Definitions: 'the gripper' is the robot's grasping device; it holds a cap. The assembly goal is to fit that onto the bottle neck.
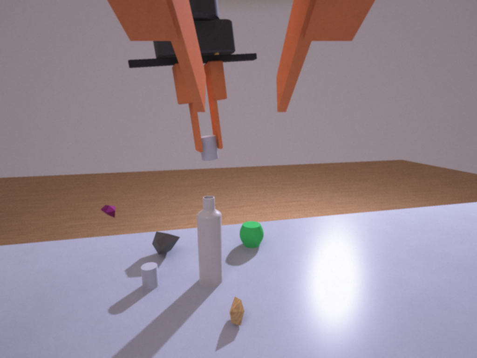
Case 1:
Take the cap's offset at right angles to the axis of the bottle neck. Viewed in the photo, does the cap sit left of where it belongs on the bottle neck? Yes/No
No
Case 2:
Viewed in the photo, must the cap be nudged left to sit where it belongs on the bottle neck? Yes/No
Yes
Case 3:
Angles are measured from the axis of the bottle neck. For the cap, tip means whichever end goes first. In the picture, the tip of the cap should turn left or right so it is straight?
left
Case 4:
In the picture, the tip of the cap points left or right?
right
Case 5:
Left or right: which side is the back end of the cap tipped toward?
Left
